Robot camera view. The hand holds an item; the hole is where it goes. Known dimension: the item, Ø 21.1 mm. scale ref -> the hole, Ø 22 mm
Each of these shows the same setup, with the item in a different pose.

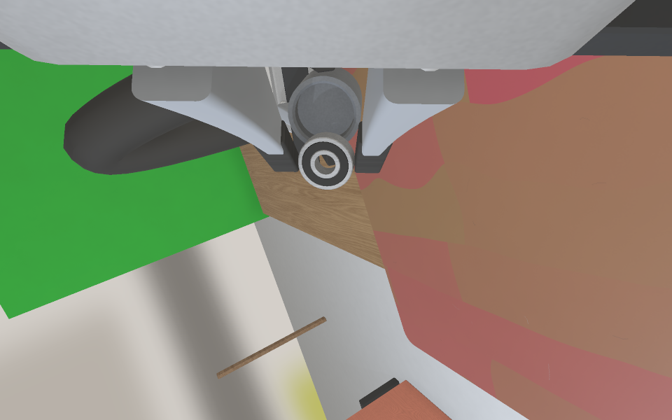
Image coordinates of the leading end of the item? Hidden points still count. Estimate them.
x=328, y=158

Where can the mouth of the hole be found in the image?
x=324, y=114

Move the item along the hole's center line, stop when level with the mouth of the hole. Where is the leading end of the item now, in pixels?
x=328, y=157

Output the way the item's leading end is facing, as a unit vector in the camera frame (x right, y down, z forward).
[0.17, -0.49, 0.86]

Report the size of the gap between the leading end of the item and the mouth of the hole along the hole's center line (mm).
1.2

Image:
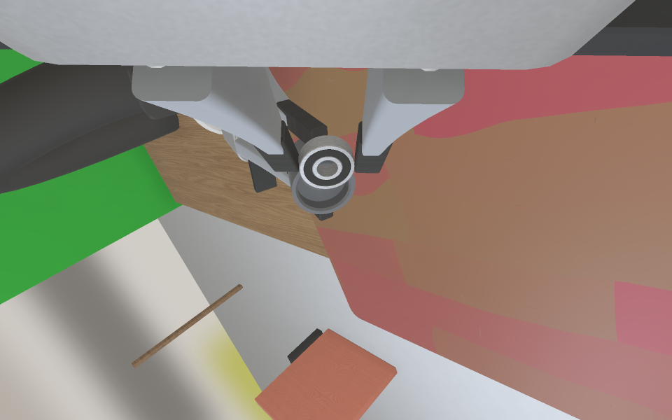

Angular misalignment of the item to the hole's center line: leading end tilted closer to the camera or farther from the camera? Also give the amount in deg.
8 degrees closer

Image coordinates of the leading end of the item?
x=325, y=158

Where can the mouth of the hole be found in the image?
x=324, y=188

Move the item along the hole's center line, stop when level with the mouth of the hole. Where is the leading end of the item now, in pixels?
x=324, y=154

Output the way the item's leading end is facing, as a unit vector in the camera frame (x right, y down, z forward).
[-0.12, -0.72, 0.68]

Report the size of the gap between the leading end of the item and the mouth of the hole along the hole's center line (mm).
3.3

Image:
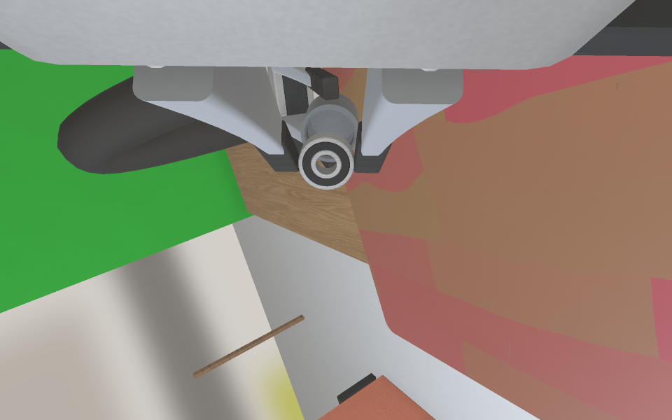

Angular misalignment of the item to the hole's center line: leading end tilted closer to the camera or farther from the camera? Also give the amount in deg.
0 degrees

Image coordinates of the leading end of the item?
x=327, y=158

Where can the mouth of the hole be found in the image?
x=330, y=134

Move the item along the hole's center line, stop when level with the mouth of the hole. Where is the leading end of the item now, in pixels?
x=330, y=134

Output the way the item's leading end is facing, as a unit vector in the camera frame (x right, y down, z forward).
[0.03, -0.50, 0.87]

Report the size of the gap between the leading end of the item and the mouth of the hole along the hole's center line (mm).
29.3
